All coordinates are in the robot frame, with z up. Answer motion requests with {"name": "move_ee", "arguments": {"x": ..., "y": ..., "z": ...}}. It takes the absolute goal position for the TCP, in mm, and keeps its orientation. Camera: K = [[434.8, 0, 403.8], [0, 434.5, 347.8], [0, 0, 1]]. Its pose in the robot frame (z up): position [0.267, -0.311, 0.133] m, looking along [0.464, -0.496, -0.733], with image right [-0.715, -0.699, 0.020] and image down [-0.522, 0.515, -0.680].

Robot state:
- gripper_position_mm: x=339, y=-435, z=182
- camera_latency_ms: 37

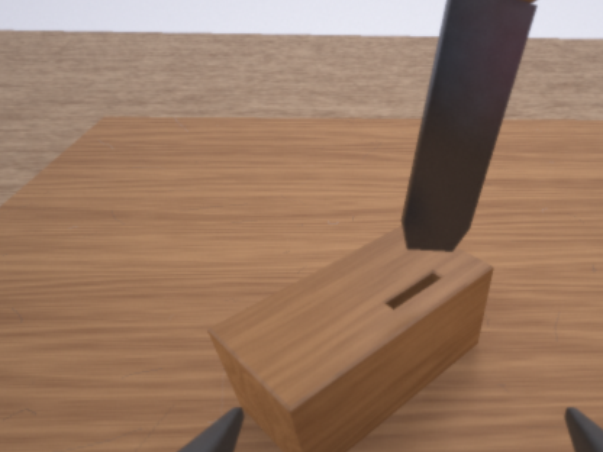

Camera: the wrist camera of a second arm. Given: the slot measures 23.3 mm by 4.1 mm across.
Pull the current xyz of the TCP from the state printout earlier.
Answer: x=339, y=-435, z=182
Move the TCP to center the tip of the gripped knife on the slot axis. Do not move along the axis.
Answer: {"name": "move_ee", "arguments": {"x": 343, "y": -433, "z": 182}}
